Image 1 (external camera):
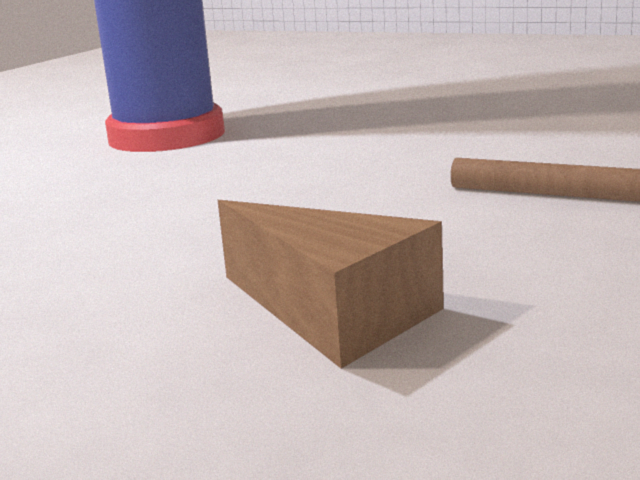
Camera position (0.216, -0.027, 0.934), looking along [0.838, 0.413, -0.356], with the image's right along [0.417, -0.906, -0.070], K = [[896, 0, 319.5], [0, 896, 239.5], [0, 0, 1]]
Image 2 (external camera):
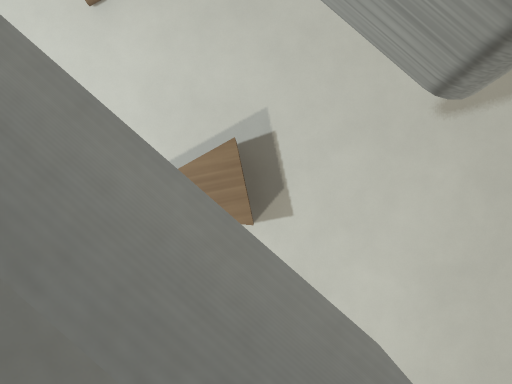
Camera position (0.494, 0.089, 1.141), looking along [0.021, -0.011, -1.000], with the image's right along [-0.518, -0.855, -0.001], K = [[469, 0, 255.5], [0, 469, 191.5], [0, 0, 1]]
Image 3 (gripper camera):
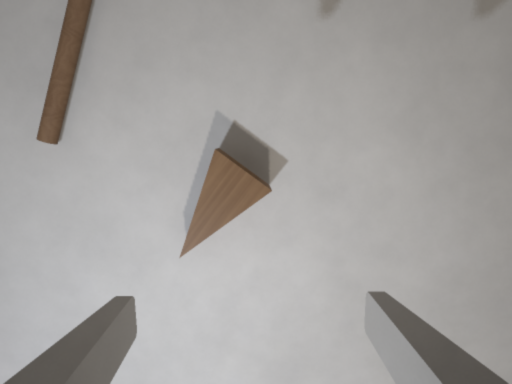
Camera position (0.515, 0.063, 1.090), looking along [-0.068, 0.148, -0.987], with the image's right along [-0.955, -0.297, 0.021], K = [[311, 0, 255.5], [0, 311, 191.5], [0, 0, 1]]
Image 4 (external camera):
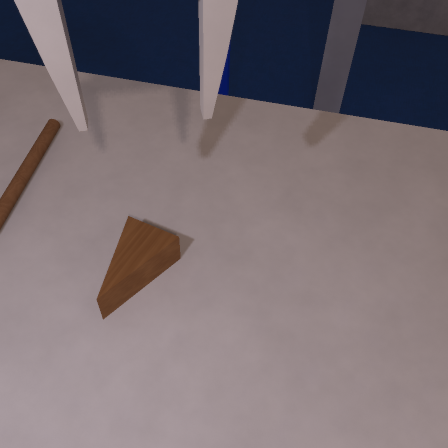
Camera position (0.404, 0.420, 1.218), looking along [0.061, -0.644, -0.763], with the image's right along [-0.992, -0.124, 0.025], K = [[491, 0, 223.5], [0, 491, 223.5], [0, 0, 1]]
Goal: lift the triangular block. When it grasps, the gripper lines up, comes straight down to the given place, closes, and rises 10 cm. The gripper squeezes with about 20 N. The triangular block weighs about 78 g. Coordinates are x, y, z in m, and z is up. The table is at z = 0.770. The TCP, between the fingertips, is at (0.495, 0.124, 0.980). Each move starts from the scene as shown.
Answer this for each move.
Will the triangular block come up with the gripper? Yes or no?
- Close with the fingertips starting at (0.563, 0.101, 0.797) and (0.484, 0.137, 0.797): Yes
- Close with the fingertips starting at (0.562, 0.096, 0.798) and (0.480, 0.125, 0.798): Yes
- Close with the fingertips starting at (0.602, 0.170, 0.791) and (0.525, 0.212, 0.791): No
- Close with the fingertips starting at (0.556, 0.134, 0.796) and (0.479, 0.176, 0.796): Yes
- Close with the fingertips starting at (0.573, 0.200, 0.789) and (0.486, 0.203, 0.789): No
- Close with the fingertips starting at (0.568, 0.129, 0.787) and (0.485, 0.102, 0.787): No
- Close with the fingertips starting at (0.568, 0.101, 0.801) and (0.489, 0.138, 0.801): Yes
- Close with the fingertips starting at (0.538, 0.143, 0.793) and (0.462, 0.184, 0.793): No
